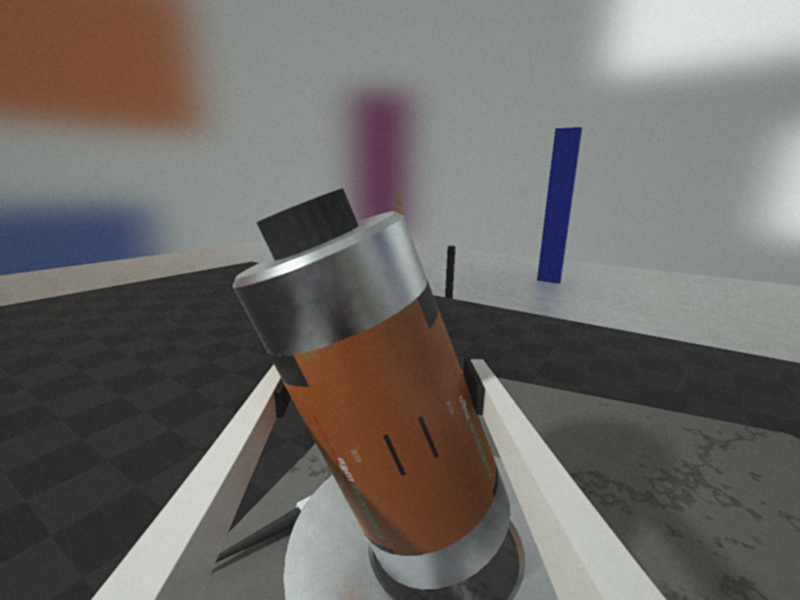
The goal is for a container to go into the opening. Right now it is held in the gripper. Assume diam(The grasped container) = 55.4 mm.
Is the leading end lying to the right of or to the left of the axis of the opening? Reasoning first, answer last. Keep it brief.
Leading end at (441, 519), opening at (444, 540)
Gap along the axis ≈ 12.1 mm
Pushed straight in, it lands at (439, 542)
Its miss has a component of 4.9 px to the left
Scale that way ≈ 2.52 px/mm
Offset = 4.9 / 2.52 = 1.9 mm
Answer: Left
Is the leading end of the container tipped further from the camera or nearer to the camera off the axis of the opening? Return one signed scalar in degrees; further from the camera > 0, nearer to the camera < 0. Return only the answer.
4
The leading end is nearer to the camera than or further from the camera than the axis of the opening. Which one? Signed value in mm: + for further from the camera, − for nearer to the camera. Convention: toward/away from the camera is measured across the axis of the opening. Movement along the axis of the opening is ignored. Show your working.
Leading end at (441, 519), opening at (444, 540)
Gap along the axis ≈ 12.1 mm
Pushed straight in, it lands at (439, 542)
Its miss has a component of 3.3 px nearer to the camera
Scale that way ≈ 2.18 px/mm
Offset = 3.3 / 2.18 = 1.5 mm
Answer: -1.5
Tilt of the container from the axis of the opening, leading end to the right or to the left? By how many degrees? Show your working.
Leading end at (441, 519)
50 mm back along its center line: (395, 416)
If it were straight, that would be at (447, 407)
The difference has a component of 51.5 px to the left
At about 2.81 px/mm, that's 51.5 / 2.81 = 18.3 mm
Its top leans asin(18.3 / 50) = 21° that way, so its leading end points to the right
Answer: 21 degrees right
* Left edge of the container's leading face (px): (382, 527)
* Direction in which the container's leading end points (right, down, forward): [0.36, 0.89, 0.28]
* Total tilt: 22 degrees
